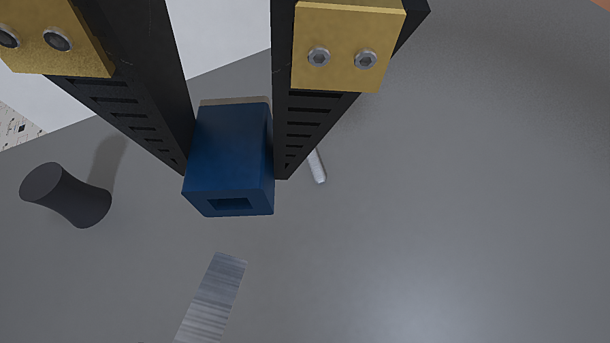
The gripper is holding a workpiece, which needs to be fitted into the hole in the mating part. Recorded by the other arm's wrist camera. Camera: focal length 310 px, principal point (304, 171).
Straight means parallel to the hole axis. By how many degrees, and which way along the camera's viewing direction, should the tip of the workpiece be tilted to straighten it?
26.2° toward the camera
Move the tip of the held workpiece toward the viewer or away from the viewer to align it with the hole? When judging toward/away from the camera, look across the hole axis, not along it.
Toward
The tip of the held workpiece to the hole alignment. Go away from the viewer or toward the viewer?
Toward
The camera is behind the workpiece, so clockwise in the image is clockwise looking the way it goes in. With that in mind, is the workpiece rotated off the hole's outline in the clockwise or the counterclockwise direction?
It's rotated off in the clockwise direction.
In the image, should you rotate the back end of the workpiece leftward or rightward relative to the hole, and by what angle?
Rightward, 13.6°
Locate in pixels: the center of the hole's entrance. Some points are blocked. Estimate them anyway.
(230, 204)
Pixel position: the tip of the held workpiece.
(230, 262)
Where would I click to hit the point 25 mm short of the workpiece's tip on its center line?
(201, 333)
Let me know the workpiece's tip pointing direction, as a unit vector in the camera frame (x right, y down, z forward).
[0.12, -0.53, 0.84]
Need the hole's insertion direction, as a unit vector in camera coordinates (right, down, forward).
[-0.01, -0.87, 0.49]
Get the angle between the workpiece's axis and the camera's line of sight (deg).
52.5 degrees
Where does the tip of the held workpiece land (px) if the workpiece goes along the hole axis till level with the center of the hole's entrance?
(234, 228)
